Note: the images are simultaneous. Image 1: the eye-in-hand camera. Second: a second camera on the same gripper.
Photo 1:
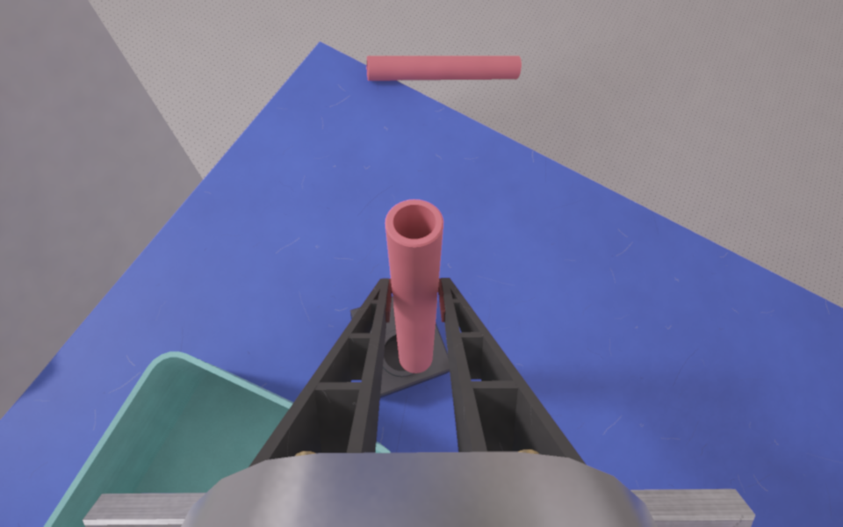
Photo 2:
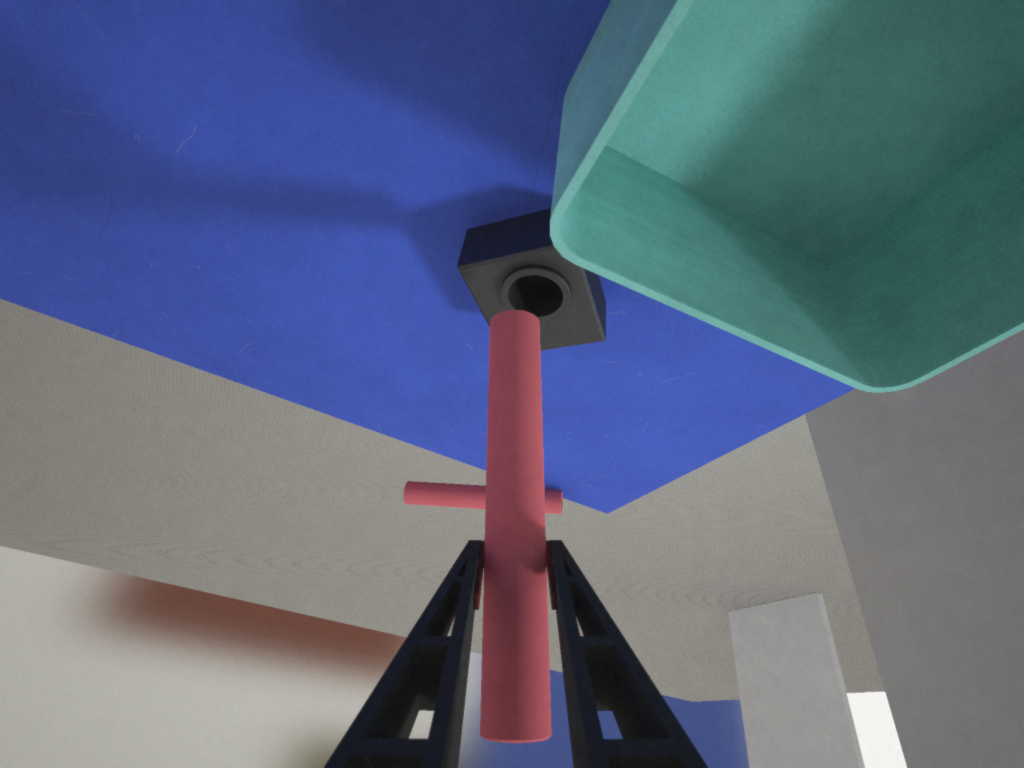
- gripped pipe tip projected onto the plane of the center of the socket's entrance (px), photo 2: (520, 284)
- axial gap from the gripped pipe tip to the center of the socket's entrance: 21.2 mm
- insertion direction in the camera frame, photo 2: [0.11, -0.79, 0.61]
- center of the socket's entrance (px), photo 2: (535, 296)
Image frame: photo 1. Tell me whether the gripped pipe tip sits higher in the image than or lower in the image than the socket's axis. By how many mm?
5.7 mm lower
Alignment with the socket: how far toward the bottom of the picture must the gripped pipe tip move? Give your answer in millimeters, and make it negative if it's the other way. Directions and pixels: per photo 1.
-5.7
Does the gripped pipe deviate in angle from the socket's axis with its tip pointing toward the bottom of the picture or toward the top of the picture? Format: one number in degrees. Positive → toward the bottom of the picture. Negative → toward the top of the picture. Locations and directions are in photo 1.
10.9
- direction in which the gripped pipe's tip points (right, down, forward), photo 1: [0.01, 0.51, 0.86]
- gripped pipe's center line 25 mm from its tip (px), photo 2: (514, 387)
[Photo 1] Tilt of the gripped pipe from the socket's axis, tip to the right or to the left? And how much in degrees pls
6.4° right
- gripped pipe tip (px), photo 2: (514, 324)
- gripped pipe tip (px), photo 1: (415, 356)
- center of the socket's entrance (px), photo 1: (401, 352)
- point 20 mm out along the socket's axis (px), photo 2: (530, 334)
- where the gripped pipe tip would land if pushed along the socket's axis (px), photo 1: (411, 362)
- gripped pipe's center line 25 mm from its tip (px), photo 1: (415, 339)
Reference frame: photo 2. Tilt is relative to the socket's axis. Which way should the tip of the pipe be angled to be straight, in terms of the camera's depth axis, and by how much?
Away from the camera, 10.4°
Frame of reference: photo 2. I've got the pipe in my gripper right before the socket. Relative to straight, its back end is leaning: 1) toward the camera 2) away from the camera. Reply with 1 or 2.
2
